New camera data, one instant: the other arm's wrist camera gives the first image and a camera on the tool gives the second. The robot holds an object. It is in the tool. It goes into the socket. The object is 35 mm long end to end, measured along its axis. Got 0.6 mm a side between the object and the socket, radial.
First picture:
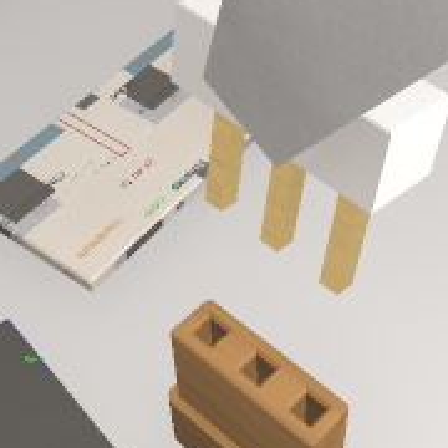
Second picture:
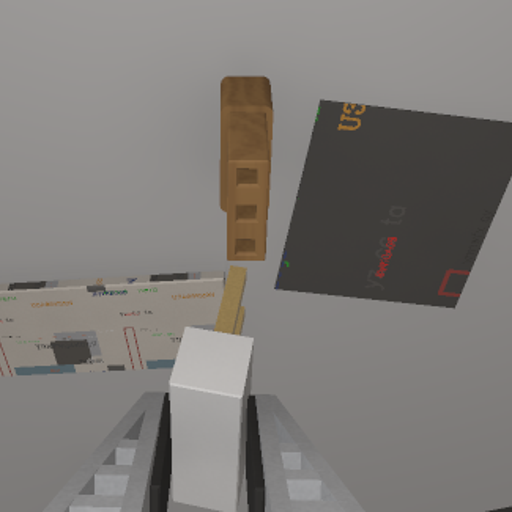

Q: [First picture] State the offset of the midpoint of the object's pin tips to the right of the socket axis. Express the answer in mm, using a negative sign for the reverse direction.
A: 3.1
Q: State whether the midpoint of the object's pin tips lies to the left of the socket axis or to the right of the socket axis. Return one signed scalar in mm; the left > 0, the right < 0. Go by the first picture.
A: -3.1
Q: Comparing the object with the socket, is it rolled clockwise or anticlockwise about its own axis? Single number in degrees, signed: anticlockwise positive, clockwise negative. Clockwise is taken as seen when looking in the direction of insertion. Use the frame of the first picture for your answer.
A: -1
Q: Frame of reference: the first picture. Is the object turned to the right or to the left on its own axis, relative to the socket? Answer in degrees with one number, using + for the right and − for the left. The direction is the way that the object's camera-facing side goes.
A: -1
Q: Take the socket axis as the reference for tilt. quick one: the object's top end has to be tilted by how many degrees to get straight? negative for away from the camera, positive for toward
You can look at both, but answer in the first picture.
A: +8°
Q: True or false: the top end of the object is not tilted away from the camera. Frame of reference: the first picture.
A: False
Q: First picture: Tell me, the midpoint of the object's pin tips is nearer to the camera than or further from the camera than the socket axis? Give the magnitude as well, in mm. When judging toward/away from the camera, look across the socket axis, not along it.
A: 1.5 mm further
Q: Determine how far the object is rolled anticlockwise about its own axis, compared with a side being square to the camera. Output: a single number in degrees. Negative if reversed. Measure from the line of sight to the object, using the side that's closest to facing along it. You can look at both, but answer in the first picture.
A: -36
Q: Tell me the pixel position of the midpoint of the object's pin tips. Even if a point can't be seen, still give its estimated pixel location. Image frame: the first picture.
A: (276, 240)
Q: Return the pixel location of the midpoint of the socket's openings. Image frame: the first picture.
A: (257, 367)
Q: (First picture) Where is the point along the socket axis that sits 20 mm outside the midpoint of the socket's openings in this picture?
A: (256, 302)
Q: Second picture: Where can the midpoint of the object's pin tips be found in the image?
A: (236, 311)
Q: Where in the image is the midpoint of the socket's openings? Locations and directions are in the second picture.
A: (247, 213)
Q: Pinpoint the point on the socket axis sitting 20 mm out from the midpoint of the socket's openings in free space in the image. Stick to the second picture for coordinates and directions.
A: (249, 269)
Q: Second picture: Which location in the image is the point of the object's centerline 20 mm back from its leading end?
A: (219, 386)
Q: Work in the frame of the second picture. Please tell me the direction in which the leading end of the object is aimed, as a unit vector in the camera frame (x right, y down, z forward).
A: [0.20, -0.52, 0.83]
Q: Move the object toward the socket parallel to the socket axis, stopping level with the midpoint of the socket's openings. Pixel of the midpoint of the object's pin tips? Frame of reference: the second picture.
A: (235, 209)
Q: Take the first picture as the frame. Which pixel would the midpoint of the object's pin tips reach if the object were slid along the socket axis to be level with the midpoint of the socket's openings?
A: (274, 360)
